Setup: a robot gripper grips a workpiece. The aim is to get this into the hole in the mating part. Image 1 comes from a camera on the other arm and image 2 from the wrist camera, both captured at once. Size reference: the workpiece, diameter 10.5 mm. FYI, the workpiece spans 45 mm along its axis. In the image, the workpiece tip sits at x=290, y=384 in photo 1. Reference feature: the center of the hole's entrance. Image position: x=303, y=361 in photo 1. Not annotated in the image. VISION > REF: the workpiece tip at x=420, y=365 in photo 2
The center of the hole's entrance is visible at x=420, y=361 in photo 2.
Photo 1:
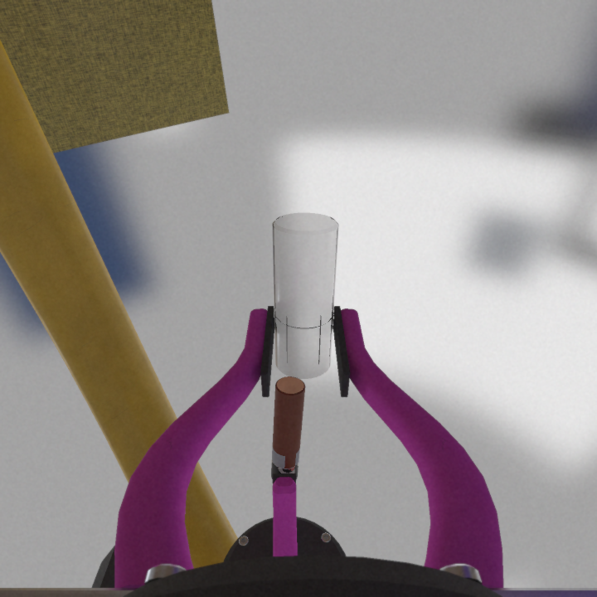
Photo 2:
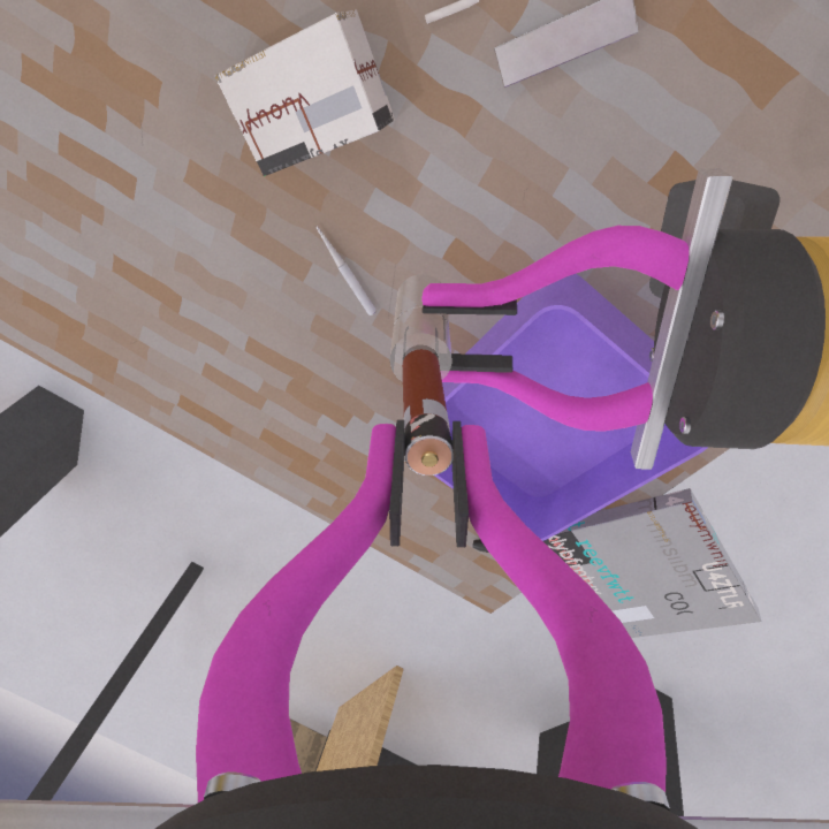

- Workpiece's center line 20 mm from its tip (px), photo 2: x=424, y=401
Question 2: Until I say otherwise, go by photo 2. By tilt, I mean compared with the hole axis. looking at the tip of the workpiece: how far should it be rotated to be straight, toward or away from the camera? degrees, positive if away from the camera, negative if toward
-3°
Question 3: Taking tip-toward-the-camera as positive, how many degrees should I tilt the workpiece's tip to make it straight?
3 degrees
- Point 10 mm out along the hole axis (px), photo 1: x=302, y=384
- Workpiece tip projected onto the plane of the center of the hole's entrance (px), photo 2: x=421, y=348
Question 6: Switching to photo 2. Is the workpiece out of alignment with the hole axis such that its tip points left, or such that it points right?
Left
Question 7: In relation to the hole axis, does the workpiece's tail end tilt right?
Yes
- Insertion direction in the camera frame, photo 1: [0.01, -0.88, -0.47]
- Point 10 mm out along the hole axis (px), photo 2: x=420, y=378
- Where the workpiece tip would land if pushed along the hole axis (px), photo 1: x=290, y=361
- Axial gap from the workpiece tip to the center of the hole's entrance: 10.1 mm
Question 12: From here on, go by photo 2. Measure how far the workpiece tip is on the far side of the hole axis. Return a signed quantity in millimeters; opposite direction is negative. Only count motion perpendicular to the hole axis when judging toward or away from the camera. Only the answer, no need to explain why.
-4.3
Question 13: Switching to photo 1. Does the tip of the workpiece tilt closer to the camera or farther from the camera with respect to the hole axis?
Farther
